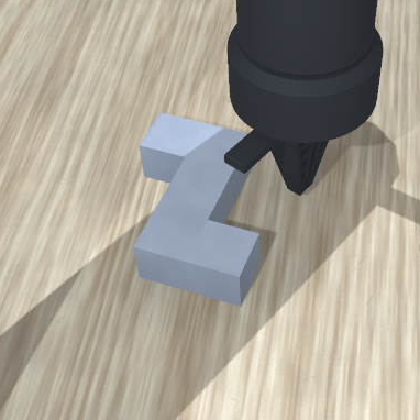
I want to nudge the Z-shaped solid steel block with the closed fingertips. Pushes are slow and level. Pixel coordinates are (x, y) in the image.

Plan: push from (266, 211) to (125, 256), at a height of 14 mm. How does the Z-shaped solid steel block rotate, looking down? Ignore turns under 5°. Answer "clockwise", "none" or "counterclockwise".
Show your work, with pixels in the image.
In the image, it goes mostly left.
The center of mass is at (197, 203).
The push's line passes below the center of mass.
Pushing left, below the center of mass, turns it clockwise.
Answer: clockwise
